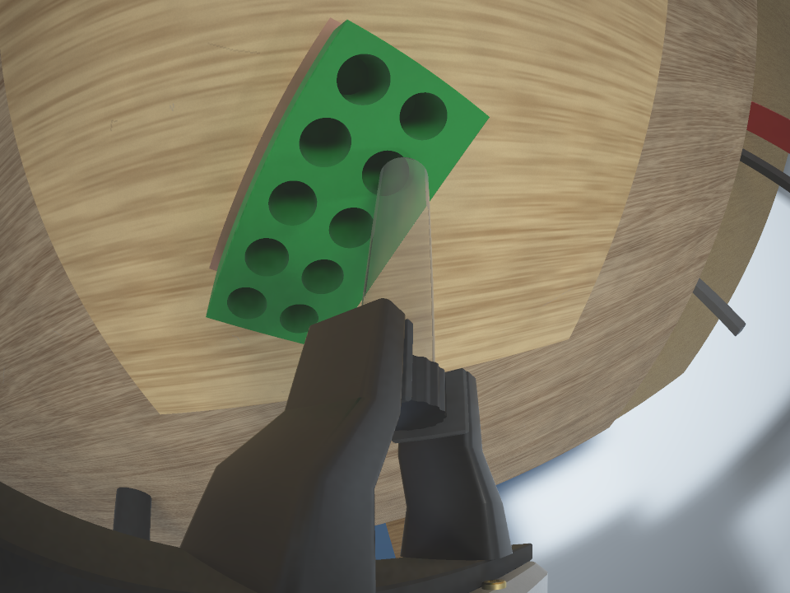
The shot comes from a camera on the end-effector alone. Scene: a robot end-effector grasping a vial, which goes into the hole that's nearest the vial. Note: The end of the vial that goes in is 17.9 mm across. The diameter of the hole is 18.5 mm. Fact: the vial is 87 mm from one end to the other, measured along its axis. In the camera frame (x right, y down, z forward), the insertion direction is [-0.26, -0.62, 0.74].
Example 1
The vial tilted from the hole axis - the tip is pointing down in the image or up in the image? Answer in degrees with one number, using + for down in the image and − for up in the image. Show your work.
Tip at [403, 176]
50 mm back along its center line: [399, 278]
If it were straight, that would be at [460, 244]
The difference has a component of 33.4 px down in the image
At about 3.23 px/mm, that's 33.4 / 3.23 = 10.3 mm
Its rear end leans asin(10.3 / 50) = 12° that way, so its tip points up in the image
Final answer: -12
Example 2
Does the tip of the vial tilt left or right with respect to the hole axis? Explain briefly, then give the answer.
Tip at [403, 176]
50 mm back along its center line: [399, 278]
If it were straight, that would be at [460, 244]
The difference has a component of 55.0 px left
At about 3.69 px/mm, that's 55.0 / 3.69 = 14.9 mm
Its rear end leans asin(14.9 / 50) = 17° that way, so its tip points right
Final answer: Right
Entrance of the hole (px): [386, 173]
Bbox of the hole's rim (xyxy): [362, 150, 409, 195]
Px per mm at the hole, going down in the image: 2.5
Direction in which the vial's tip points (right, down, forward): [0.05, -0.78, 0.62]
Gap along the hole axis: 4.4 mm
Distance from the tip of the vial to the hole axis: 5.7 mm
